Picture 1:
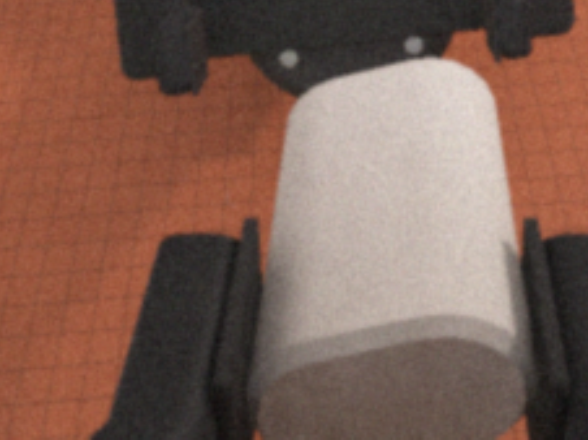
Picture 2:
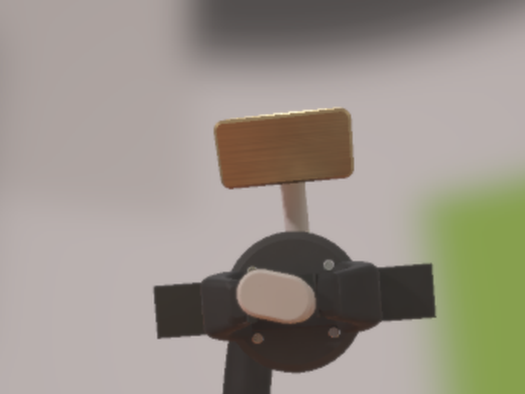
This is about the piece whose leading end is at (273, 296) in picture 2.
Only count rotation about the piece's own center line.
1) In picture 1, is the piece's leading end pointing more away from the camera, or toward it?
Away

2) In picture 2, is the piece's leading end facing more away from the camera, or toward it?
Toward

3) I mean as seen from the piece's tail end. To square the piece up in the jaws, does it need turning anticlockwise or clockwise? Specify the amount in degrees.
16 deg clockwise

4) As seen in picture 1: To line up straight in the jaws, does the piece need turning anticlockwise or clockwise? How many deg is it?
16 deg clockwise

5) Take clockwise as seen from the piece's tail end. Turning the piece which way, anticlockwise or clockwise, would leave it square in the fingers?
Clockwise

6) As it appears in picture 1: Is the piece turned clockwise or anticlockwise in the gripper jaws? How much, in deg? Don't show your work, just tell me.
16 deg anticlockwise
